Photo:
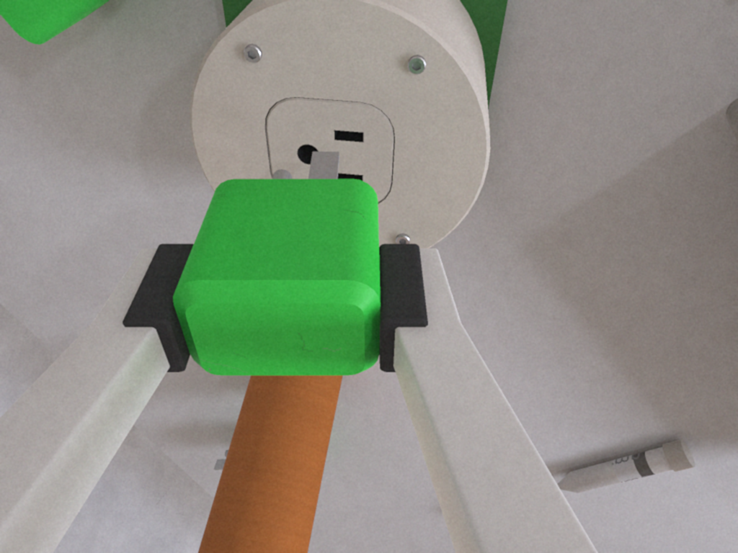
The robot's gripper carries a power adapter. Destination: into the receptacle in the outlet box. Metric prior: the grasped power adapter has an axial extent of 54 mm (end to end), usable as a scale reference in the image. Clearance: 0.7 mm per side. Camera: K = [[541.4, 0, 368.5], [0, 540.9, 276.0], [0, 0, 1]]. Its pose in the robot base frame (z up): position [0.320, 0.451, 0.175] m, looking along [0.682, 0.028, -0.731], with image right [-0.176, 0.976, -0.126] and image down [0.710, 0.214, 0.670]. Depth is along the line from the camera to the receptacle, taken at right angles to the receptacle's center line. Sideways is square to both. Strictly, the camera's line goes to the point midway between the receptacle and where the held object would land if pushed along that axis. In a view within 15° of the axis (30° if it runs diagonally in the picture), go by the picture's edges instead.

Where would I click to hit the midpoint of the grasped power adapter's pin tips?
[306, 176]
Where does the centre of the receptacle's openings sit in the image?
[330, 156]
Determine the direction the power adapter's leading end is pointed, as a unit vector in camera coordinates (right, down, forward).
[0.00, -0.66, 0.75]
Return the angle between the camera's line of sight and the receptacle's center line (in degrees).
32 degrees
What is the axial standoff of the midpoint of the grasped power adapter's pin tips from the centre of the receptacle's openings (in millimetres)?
14 mm
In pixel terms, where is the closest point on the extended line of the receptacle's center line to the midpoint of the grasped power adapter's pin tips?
[320, 184]
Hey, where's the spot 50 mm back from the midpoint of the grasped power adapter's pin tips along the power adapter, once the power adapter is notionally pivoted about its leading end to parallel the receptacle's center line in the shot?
[247, 326]
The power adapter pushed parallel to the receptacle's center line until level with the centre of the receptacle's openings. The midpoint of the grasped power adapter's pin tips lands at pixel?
[317, 149]
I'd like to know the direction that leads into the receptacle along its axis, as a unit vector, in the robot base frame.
[0.00, 0.00, -1.00]
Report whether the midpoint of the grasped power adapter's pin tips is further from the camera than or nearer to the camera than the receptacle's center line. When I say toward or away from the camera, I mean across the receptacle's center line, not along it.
nearer
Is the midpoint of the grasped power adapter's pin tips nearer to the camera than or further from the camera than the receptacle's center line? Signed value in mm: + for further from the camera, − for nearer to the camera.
-1
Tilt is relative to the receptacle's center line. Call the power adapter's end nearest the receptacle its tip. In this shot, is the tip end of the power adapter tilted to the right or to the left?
It's tilted to the left.
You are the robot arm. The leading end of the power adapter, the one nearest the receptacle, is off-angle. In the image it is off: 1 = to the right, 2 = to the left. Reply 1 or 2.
2
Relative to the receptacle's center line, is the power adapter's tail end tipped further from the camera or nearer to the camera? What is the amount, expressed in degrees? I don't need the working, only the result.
nearer, 4 degrees
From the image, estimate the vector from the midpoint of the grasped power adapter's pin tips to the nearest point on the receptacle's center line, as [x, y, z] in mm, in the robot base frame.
[1.3, 3.5, 0.0]
